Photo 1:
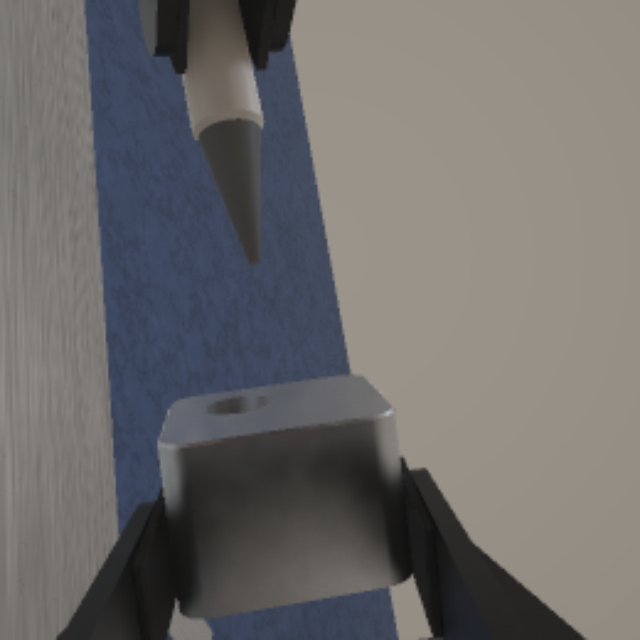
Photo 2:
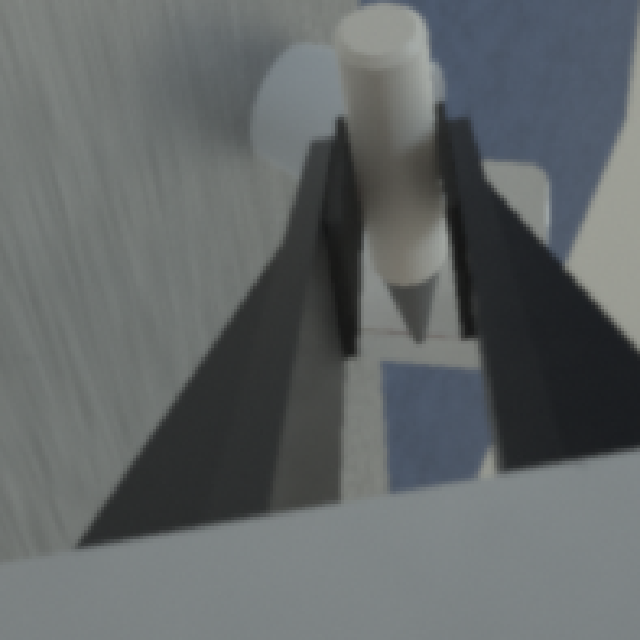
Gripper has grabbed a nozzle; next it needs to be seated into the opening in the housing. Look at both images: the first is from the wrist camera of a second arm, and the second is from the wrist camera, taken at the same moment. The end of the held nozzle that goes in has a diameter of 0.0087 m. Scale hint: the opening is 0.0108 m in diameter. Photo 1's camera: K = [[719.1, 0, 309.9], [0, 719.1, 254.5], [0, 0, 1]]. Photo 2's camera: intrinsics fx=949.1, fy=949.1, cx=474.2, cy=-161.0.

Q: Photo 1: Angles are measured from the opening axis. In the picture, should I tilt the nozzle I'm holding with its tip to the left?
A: Yes
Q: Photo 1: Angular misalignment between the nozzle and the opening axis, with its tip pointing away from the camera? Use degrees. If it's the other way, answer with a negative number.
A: -20
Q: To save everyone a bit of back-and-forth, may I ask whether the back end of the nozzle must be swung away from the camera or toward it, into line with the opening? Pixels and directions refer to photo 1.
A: Toward
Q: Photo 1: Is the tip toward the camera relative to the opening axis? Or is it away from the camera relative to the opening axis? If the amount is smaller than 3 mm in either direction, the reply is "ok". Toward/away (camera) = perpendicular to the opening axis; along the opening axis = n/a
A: toward
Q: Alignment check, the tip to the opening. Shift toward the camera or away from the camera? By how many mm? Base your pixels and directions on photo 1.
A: 23 mm away
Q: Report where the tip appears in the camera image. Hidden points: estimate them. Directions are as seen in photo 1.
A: [254, 262]
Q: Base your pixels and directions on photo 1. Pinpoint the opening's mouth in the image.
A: [237, 404]
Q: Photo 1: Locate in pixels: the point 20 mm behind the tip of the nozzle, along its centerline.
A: [227, 125]
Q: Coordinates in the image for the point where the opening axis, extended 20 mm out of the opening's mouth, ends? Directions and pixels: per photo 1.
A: [222, 282]
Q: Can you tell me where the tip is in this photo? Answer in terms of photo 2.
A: [419, 338]
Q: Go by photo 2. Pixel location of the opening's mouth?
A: [415, 217]
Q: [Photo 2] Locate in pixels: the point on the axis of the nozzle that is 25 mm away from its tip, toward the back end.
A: [404, 222]
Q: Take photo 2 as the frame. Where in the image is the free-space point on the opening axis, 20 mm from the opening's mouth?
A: [407, 178]
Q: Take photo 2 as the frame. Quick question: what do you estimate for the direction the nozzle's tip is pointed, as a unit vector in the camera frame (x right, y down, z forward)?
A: [0.04, 0.85, 0.52]
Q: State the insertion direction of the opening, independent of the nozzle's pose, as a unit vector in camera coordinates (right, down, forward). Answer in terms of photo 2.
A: [0.02, 0.62, 0.78]
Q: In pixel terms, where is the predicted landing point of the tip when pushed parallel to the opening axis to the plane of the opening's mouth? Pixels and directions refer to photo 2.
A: [428, 369]
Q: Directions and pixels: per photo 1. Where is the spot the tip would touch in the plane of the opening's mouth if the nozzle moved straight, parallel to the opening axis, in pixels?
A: [276, 441]
